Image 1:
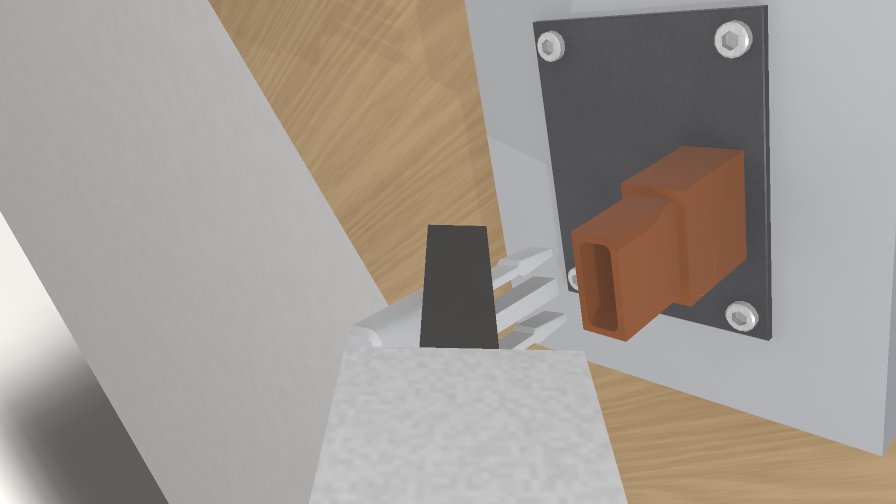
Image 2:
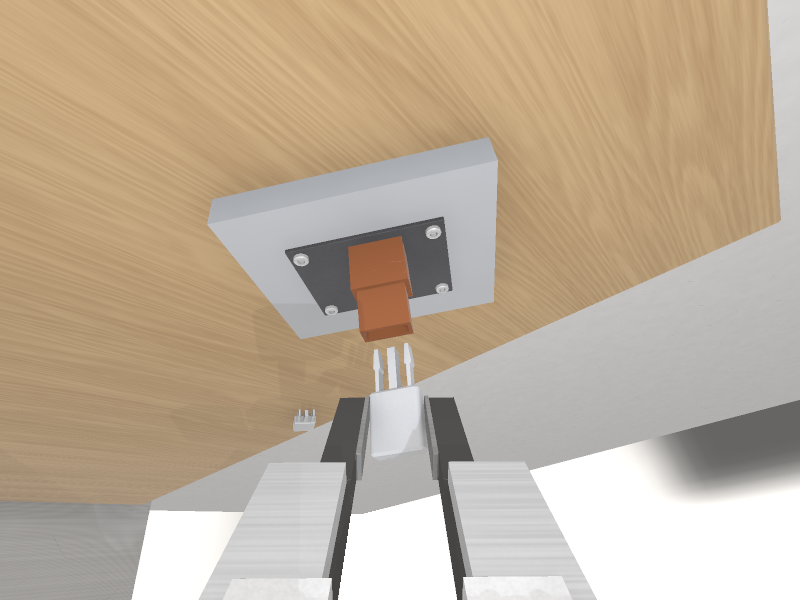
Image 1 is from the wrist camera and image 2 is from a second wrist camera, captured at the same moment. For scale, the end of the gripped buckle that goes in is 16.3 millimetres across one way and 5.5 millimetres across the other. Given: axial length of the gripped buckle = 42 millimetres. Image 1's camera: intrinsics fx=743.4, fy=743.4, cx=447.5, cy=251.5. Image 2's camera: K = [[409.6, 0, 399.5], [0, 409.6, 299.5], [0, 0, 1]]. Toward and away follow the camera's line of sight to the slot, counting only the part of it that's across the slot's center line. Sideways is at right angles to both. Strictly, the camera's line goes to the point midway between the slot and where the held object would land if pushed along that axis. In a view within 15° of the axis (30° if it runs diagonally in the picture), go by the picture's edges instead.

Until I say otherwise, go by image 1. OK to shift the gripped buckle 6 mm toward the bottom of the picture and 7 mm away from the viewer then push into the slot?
No. That move goes the wrong way. Tilt the gripped buckle's back end 2.1° toward the bottom of the picture, pivoting on its tip. Roll it 7.7° clockwise, as seen from its back end. Move the gripped buckle 6 mm toward the bottom of the picture and 7 mm toward the viewer. Then push it straight in.

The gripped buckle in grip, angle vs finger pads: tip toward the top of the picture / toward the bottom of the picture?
Up

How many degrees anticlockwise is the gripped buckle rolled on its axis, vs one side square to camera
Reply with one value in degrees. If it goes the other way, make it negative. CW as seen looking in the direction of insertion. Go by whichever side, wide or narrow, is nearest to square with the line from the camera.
-27.2

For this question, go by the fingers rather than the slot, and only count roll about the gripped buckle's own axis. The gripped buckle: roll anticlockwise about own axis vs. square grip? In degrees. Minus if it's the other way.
18.0
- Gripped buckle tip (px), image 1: [548, 284]
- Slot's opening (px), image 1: [598, 287]
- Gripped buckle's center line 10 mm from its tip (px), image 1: [513, 305]
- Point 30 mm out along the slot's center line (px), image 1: [487, 368]
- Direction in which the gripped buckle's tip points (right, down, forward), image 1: [0.71, -0.35, 0.61]
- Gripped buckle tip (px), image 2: [392, 349]
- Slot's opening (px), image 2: [387, 332]
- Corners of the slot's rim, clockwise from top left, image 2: [363, 332], [407, 324], [409, 332], [367, 340]
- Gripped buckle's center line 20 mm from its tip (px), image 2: [395, 395]
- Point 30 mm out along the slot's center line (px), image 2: [395, 404]
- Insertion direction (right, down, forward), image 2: [-0.12, -0.82, 0.56]
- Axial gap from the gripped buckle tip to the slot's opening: 3 mm
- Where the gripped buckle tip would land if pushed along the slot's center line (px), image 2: [391, 343]
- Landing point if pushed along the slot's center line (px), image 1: [557, 277]

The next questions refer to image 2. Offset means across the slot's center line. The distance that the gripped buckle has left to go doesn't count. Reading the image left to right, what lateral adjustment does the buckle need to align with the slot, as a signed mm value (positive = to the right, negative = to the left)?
-1 mm
